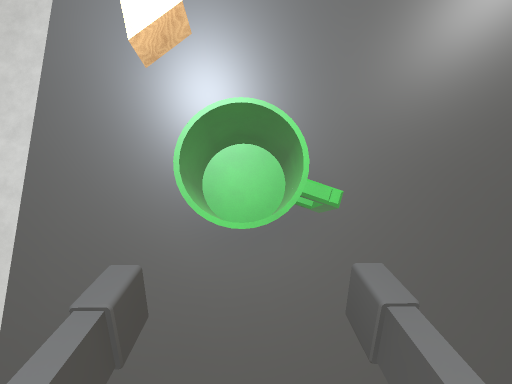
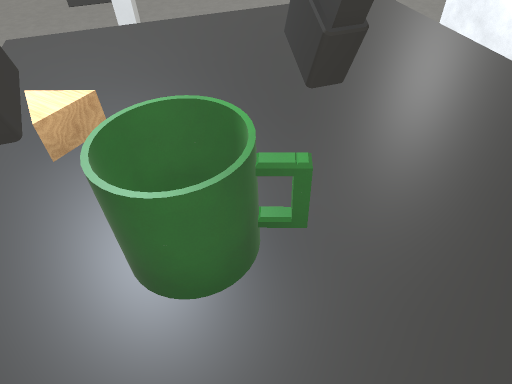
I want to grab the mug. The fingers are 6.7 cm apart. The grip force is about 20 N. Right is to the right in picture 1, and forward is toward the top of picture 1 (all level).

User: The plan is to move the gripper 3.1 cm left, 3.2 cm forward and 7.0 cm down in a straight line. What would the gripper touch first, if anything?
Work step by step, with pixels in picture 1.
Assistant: Path of the gripper's tip: (248, 291) to (199, 210)
Height above the table: 13.6 cm to 6.7 cm
After 6.8 cm, a finger hits the mug at (263, 223).
Answer: The mug
